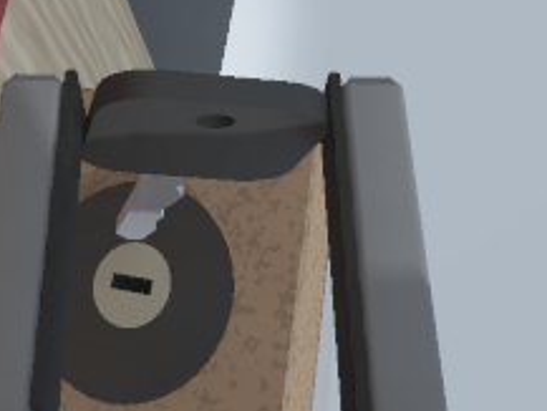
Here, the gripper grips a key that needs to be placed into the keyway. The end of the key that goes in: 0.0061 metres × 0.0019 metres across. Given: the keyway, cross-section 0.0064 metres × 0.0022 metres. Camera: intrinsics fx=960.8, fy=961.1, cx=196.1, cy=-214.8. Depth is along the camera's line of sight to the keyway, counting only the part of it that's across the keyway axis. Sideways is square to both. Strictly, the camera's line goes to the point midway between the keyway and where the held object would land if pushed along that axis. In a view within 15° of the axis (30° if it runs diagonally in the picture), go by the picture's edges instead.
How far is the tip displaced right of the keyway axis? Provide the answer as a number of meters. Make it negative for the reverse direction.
0.0041
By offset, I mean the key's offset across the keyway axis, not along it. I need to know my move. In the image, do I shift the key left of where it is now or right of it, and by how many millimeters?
Left of it, 4.1 mm
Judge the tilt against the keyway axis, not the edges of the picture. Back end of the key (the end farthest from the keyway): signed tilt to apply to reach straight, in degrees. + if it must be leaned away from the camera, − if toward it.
15°
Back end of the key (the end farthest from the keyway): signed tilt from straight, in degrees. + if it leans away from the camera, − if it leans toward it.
-15°
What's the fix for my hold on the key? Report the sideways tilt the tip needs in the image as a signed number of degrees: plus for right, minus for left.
14°
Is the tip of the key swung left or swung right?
It's swung left.
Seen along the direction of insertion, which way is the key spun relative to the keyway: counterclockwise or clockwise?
It's spun counterclockwise.
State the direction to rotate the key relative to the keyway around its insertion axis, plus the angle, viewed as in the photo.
clockwise, 11°
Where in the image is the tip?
(134, 232)
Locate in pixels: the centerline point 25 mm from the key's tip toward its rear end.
(167, 182)
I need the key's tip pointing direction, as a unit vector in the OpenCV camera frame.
[-0.21, 0.60, 0.77]
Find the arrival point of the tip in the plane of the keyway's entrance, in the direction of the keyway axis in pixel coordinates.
(156, 270)
